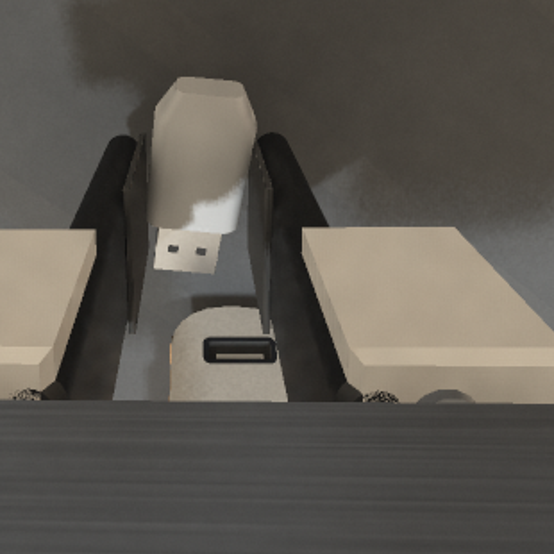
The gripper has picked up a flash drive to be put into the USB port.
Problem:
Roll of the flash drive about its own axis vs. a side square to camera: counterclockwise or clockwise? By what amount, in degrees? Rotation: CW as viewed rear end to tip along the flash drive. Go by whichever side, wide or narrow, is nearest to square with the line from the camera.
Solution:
counterclockwise, 5.1°
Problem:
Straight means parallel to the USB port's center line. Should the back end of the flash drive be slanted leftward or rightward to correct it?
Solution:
It should be slanted leftward.
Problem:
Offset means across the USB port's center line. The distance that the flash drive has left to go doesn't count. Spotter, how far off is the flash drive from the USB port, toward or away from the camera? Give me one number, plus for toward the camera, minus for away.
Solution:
-3.0 mm
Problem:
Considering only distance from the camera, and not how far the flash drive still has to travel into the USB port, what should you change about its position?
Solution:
Move it closer to the camera
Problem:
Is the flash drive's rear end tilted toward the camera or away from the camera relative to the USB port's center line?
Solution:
toward
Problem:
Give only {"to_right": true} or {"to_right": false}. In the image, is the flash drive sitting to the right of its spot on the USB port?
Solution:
{"to_right": false}
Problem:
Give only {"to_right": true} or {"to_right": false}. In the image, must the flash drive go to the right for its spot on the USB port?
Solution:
{"to_right": true}
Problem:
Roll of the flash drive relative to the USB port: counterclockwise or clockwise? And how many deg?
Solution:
counterclockwise, 0.2°
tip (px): (184, 264)
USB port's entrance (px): (239, 350)
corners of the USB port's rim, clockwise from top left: (208, 340), (269, 341), (271, 359), (208, 359)
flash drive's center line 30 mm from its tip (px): (202, 136)
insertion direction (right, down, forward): [0.05, 0.83, 0.56]
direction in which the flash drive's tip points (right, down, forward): [-0.08, 0.80, 0.60]
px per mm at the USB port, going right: 4.9
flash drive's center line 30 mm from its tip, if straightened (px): (180, 131)
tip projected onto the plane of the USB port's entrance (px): (185, 338)
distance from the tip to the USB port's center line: 11.6 mm
